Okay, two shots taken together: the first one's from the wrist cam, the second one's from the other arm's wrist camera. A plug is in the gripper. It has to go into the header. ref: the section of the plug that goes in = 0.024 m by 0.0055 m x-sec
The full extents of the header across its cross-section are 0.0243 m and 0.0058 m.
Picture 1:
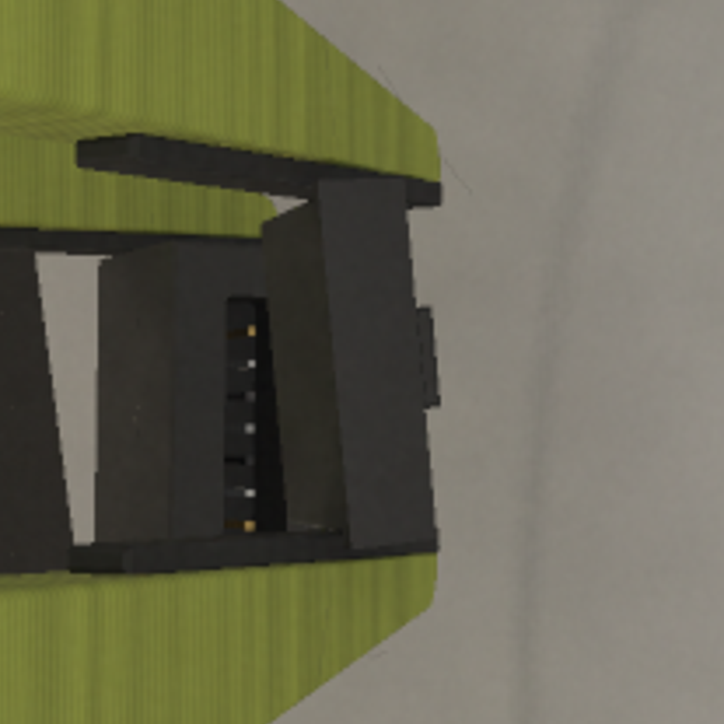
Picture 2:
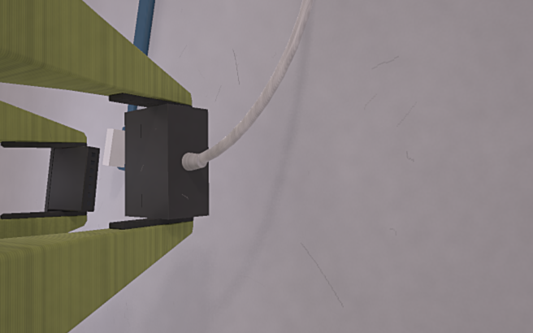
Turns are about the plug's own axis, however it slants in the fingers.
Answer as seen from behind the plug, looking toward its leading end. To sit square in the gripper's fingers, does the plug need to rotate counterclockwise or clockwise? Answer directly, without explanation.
Clockwise

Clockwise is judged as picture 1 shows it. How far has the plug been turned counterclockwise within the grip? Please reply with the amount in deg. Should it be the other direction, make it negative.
6

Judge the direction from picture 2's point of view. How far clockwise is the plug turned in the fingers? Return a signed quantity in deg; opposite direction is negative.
6

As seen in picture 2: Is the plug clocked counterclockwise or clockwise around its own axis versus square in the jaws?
Clockwise
